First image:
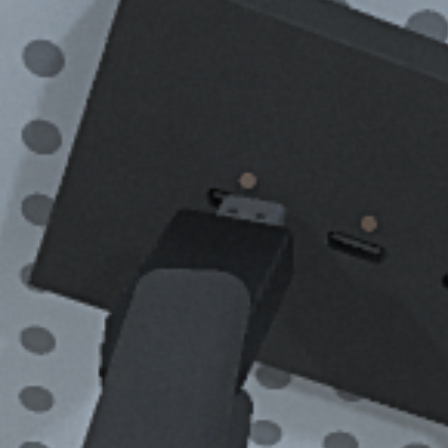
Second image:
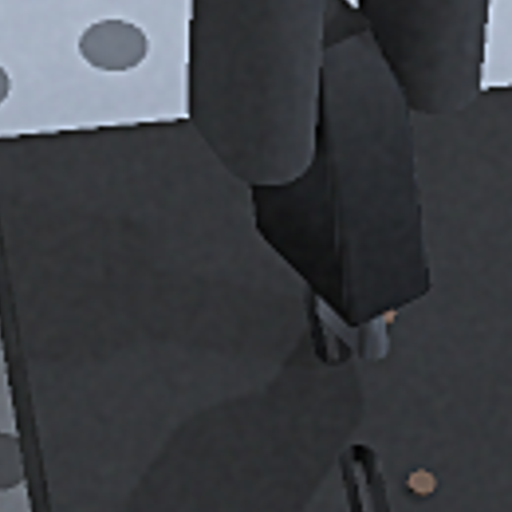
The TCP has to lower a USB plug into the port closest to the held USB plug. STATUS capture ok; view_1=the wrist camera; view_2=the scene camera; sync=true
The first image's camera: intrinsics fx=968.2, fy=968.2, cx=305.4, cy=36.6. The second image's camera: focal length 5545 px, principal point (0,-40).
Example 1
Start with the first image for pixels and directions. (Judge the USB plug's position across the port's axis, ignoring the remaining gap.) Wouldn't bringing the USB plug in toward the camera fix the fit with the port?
No
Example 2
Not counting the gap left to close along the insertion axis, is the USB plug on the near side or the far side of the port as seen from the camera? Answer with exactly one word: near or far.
near
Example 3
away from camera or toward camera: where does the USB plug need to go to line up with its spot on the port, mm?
away from camera, 1.2 mm
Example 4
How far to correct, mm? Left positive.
2.4 mm
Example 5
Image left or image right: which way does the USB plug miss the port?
Image right
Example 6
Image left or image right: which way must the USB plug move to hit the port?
Image left
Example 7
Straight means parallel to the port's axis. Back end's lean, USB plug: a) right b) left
b
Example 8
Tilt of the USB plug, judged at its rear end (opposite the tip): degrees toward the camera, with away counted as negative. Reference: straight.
-5°
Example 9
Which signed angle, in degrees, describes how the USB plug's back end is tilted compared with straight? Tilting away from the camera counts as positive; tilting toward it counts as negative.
+5°
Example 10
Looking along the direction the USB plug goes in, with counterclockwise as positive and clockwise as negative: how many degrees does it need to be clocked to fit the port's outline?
-21°
